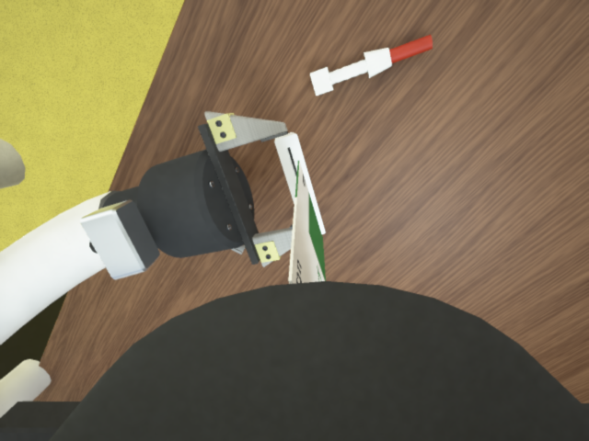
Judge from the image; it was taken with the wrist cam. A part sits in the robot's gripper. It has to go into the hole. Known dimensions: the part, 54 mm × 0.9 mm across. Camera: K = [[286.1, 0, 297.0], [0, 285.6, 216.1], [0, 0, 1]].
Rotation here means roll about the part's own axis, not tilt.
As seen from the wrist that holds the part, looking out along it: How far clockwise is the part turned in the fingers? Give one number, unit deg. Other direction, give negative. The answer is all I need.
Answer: -15
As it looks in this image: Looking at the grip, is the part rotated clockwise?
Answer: No
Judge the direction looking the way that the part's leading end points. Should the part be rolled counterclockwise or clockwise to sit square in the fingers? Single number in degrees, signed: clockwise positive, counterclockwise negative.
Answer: 15
